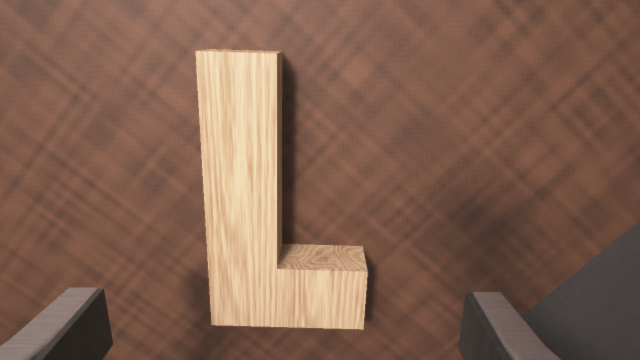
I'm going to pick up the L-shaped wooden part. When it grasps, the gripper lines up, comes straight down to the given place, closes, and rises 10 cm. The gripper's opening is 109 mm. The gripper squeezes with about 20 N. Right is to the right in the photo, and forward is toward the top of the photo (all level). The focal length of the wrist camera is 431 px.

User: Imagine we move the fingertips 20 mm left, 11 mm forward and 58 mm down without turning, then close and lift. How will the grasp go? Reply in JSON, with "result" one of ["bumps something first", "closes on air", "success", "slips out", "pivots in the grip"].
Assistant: {"result": "success"}

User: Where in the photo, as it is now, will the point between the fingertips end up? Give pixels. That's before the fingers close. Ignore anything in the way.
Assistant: [248, 212]
